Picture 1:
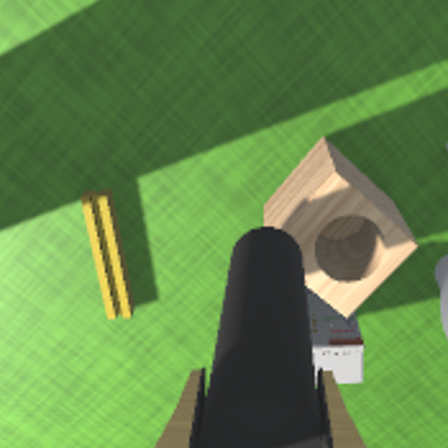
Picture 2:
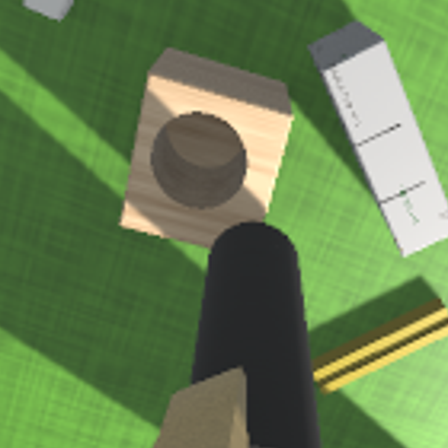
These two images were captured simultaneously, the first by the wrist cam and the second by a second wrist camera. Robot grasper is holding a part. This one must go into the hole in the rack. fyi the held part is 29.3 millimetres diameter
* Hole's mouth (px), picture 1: (349, 249)
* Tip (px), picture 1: (267, 261)
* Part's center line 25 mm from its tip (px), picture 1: (266, 285)
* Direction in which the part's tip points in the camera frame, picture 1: [-0.05, -0.48, 0.87]
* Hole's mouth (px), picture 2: (199, 161)
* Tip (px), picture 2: (253, 265)
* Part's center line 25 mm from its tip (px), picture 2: (253, 296)
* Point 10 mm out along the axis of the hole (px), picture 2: (197, 169)
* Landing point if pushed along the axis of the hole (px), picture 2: (253, 256)
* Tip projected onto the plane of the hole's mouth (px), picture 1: (267, 253)

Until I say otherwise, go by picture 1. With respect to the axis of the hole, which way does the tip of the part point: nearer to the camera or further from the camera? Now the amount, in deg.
1° further

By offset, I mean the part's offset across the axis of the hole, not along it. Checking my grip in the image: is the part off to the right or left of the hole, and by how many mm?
Left, 35 mm

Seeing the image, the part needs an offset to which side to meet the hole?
The right

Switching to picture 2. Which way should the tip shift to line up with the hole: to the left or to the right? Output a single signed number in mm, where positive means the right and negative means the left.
-19

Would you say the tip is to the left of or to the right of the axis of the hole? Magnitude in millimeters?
19 mm right

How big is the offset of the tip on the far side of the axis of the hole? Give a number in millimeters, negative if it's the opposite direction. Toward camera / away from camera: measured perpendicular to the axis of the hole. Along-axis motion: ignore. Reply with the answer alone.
+29

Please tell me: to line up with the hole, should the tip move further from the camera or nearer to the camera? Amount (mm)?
29 mm nearer
